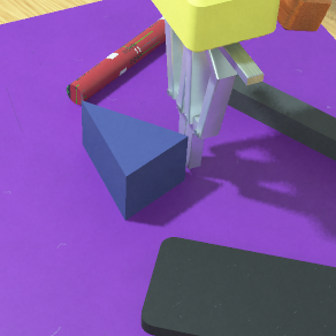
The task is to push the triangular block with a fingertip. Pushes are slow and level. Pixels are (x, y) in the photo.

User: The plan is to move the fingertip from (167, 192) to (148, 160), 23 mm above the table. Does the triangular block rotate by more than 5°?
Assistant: Yes
